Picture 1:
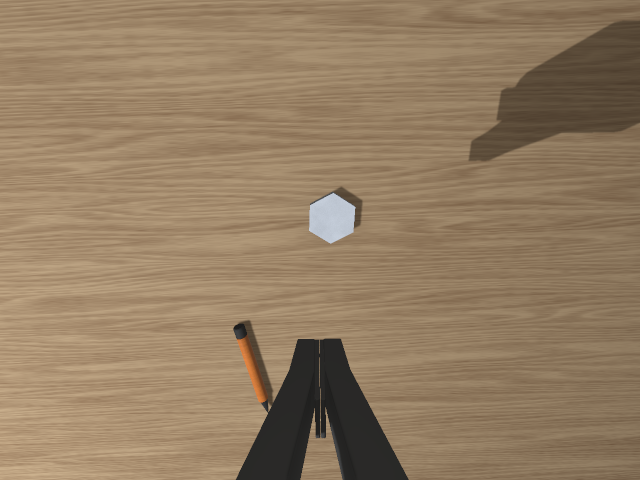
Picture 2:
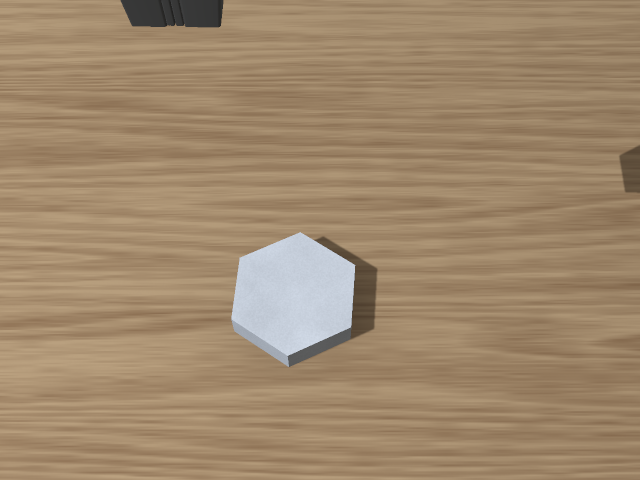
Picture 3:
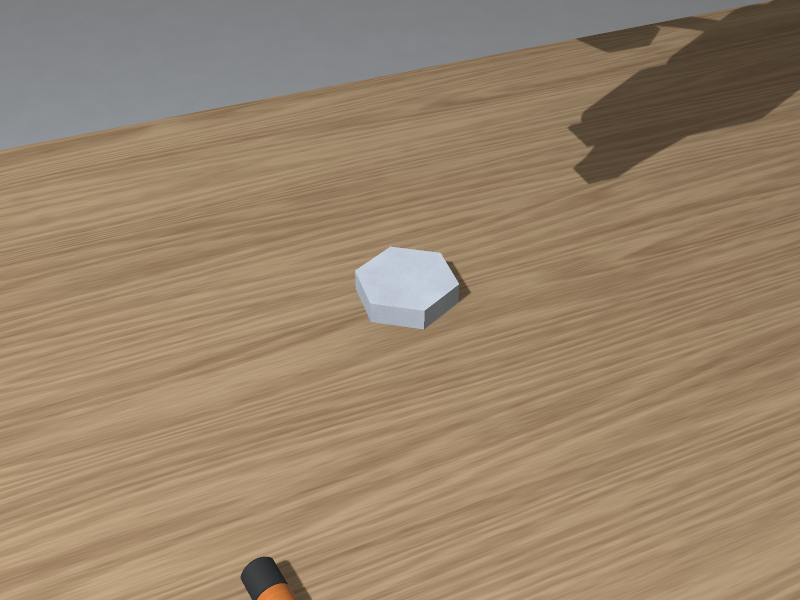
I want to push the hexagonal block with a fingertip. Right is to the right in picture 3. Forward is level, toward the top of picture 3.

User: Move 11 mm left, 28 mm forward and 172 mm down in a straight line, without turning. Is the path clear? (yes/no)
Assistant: yes
